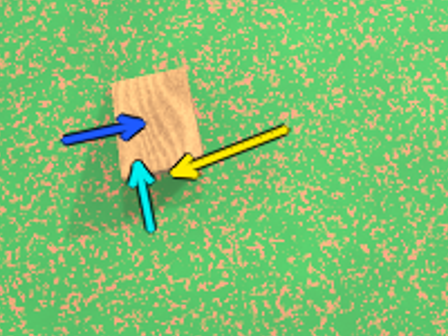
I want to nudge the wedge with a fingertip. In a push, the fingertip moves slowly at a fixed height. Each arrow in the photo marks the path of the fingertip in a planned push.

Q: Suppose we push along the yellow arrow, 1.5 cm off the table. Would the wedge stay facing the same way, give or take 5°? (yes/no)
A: no
